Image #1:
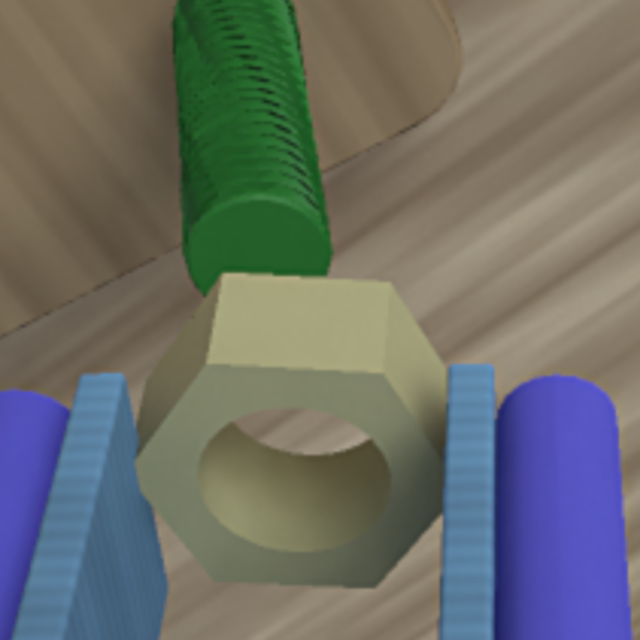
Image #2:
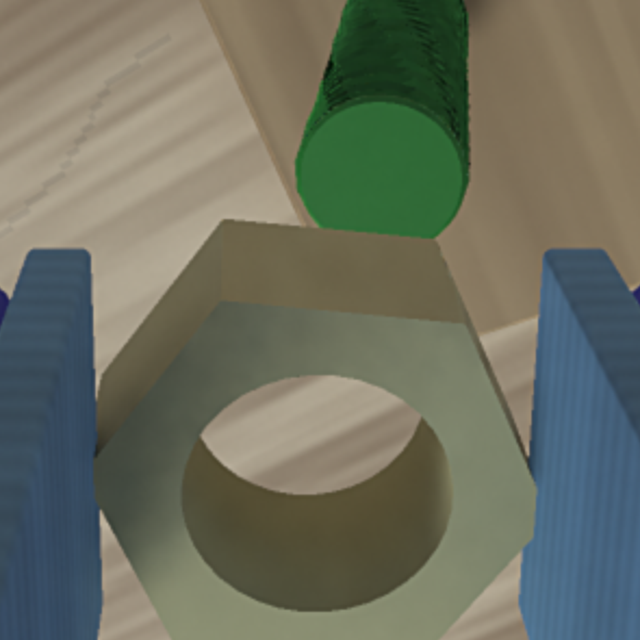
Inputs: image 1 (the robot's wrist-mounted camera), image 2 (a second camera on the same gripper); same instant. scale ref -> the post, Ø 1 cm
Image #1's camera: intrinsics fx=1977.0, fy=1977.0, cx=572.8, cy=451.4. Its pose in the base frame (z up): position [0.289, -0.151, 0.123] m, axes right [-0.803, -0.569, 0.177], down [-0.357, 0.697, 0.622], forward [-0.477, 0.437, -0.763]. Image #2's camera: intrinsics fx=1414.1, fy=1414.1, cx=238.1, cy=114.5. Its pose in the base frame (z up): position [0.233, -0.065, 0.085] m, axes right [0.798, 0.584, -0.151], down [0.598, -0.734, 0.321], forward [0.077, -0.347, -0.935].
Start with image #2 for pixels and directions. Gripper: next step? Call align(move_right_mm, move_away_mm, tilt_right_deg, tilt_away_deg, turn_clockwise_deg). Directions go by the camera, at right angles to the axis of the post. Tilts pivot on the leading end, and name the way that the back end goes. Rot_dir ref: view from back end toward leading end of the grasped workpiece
align(1.7, -3.4, -8, 3, 0)
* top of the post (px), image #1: [258, 258]
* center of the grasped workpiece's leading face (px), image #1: [306, 385]
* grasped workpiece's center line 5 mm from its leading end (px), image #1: [300, 440]
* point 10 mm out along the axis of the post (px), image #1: [267, 345]
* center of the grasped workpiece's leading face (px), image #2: [307, 391]
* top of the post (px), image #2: [380, 178]
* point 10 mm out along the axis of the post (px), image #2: [369, 251]
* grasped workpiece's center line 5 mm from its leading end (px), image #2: [312, 450]
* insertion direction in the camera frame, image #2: [0.15, -0.32, 0.93]
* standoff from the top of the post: 18.7 mm
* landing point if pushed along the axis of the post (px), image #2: [341, 226]
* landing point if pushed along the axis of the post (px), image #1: [285, 215]
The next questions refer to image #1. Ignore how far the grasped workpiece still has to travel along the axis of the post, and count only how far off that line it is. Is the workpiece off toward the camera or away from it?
toward
